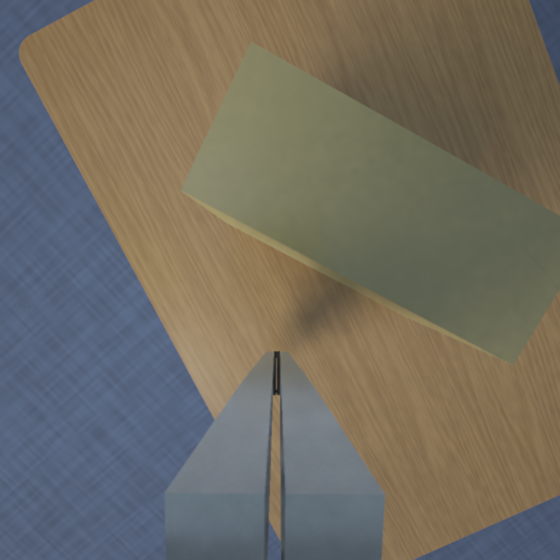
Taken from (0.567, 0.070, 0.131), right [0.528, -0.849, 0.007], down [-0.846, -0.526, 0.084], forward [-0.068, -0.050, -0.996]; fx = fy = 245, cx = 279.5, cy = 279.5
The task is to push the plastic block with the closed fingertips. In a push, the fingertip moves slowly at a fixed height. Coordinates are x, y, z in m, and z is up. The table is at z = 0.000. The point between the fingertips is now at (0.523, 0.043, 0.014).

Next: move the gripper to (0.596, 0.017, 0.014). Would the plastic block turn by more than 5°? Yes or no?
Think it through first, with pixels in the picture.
The push goes from (276, 364) to (403, 266).
In the picture, it goes mostly right.
The center of mass is at (355, 227). Projected to the push's height, it's at (343, 231).
The push's line passes below the center of mass.
Pushing right, below the center of mass, turns it counterclockwise.
Answer: Yes
